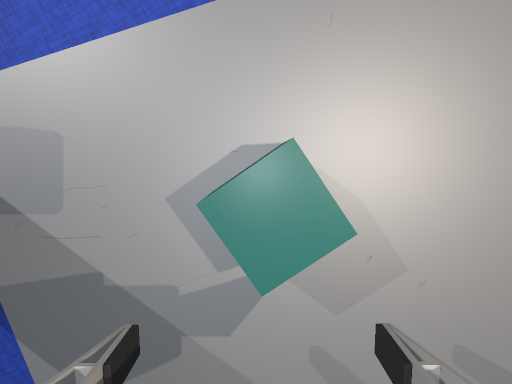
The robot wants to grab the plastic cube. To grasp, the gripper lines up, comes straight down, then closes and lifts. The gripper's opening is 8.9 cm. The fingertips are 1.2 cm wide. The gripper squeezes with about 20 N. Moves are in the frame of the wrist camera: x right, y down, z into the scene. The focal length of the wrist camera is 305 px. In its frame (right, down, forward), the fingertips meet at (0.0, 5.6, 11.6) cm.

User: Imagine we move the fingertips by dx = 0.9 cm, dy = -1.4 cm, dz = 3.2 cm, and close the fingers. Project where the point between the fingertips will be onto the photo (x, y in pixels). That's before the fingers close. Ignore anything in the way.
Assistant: (276, 278)

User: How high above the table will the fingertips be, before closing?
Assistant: 6.1 cm

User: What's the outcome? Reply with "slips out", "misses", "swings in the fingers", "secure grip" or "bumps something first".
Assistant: misses
